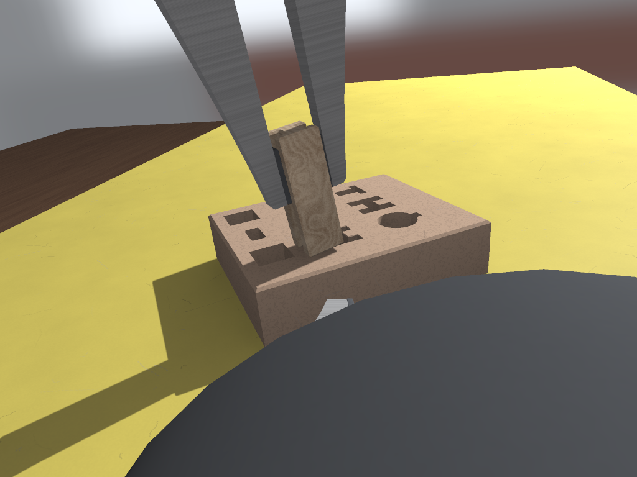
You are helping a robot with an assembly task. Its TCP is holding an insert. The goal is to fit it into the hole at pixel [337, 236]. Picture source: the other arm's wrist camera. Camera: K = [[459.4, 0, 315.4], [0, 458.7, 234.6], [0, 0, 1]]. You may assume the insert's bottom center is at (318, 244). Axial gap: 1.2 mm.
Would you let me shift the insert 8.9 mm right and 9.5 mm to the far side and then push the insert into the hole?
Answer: No. Swing the insert's top 7 degrees right and 3 degrees to the far side, pivoting on its bottom. Roll it 3 degrees clockwise, as seen from its top. Then make that move, and slide it straight in.

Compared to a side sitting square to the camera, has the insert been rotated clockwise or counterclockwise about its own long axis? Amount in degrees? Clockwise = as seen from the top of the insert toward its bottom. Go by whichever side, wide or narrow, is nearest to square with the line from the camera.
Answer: 20 degrees counterclockwise

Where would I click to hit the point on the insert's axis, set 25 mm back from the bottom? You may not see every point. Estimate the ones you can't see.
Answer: (306, 194)

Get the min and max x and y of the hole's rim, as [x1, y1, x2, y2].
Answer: [314, 226, 361, 246]

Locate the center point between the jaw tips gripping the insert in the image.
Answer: (307, 194)

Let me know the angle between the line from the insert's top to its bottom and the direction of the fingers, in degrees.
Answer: 0

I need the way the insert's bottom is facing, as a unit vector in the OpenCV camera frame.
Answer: [0.22, 0.87, 0.45]

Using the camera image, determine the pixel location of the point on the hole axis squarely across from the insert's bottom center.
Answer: (337, 233)

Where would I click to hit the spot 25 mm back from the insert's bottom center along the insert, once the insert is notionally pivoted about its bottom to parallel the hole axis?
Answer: (313, 192)
